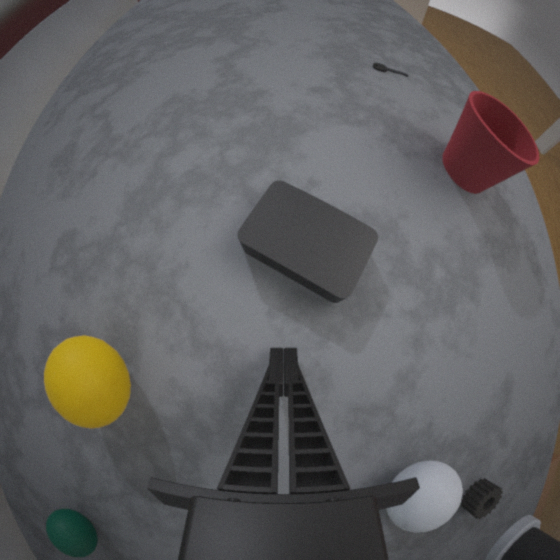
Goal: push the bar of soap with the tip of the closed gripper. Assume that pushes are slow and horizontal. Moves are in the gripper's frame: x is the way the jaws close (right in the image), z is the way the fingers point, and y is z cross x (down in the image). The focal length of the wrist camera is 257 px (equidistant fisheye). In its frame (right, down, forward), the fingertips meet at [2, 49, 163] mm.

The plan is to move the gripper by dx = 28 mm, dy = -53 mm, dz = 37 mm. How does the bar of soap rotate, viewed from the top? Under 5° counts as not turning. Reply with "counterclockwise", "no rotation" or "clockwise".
counterclockwise

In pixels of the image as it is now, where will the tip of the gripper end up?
[323, 258]

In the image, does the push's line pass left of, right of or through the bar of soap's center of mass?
Right of it
